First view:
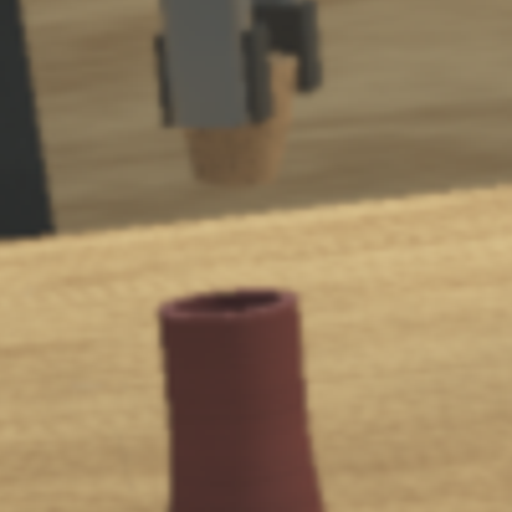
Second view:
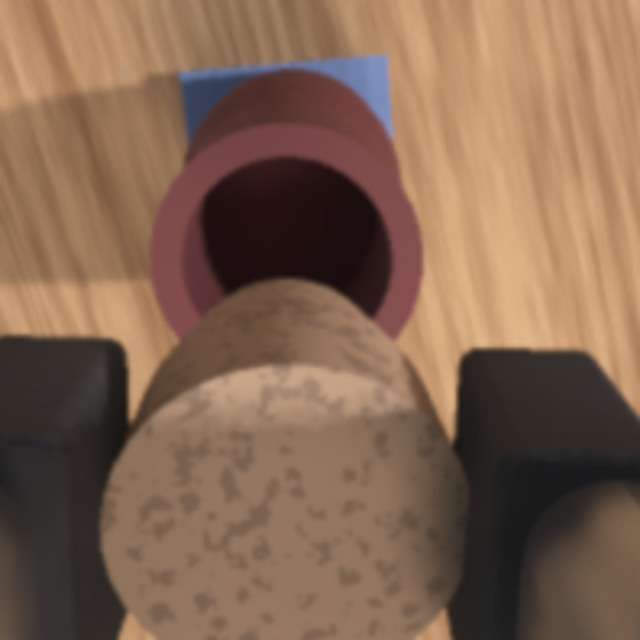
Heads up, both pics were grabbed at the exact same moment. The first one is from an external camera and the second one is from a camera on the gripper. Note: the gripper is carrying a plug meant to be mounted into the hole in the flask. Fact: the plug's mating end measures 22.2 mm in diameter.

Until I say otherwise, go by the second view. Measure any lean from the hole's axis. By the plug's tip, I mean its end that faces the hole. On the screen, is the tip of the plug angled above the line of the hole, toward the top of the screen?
Yes
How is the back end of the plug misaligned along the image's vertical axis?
Tilted down
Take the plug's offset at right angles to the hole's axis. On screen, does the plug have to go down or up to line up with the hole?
Up
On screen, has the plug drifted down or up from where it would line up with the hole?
Down
